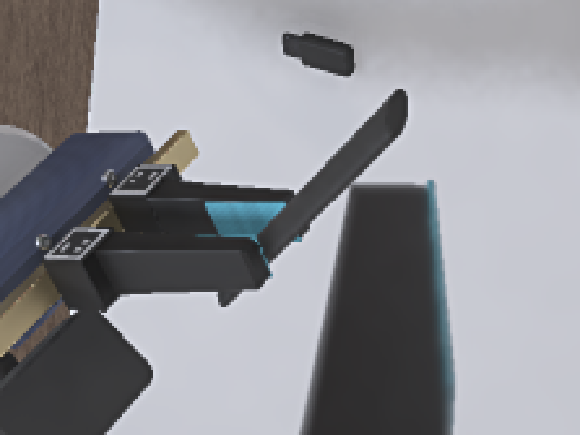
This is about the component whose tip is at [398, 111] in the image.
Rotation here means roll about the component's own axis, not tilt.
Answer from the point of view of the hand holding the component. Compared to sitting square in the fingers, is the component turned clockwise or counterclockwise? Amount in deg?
Clockwise, 19.9°
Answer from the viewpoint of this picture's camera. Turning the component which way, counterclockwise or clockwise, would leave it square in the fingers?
Clockwise
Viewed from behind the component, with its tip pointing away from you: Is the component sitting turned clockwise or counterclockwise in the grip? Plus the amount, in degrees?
Clockwise, 19.9°
